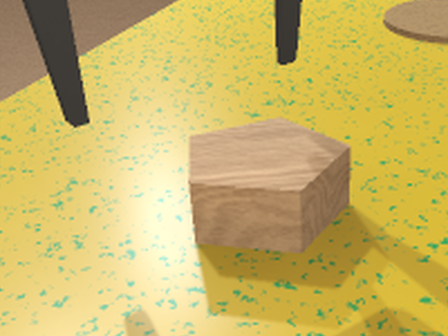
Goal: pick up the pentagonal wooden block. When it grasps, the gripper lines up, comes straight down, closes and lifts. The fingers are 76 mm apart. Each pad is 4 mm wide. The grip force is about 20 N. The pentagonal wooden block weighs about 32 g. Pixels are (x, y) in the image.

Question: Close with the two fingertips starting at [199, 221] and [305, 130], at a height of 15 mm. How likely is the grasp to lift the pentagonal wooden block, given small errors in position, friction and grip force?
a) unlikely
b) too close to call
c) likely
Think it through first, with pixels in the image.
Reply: Way in: clear.
The fingers overlap it by 8 mm from their tips.
Width at the pads: 55 mm
Once gripped, the pads press on it about 20° from head-on.
Weight: about 32 g
Center of mass: [263, 182], 3 mm horizontally from the middle of where it's gripped
The pads can hold that.
Answer: c
